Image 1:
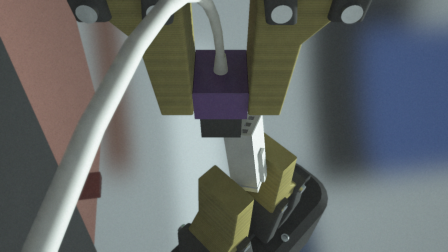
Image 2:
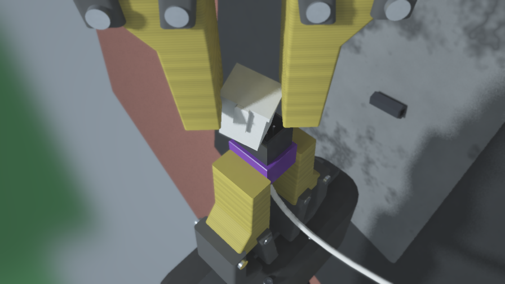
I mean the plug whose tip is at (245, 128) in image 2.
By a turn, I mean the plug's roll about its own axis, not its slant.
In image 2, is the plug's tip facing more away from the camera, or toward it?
away
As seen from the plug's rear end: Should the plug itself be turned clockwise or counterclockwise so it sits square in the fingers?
counterclockwise
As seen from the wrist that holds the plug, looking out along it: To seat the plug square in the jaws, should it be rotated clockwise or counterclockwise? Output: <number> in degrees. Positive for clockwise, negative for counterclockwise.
-27
